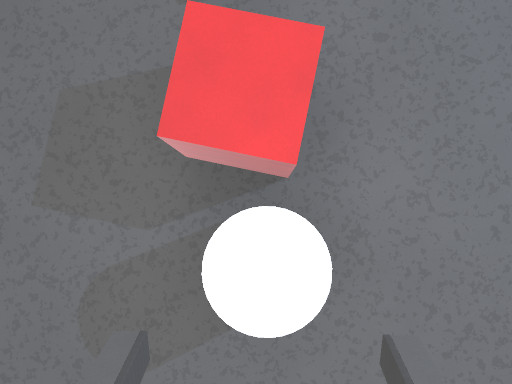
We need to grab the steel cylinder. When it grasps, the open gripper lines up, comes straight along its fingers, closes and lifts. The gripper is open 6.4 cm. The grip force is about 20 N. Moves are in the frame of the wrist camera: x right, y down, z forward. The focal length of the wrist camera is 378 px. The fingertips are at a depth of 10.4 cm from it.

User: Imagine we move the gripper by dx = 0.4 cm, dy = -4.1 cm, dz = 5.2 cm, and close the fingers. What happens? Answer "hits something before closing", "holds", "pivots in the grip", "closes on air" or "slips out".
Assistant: slips out

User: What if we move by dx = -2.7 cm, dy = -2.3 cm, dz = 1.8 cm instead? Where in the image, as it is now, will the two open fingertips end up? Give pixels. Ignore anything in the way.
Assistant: (81, 251) and (278, 253)

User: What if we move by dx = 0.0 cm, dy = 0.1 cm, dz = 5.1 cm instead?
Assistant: (184, 297) and (339, 299)

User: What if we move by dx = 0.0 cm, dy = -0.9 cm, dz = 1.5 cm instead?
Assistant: (162, 297) and (363, 300)

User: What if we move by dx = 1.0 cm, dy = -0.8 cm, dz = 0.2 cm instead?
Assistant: (187, 313) and (413, 317)
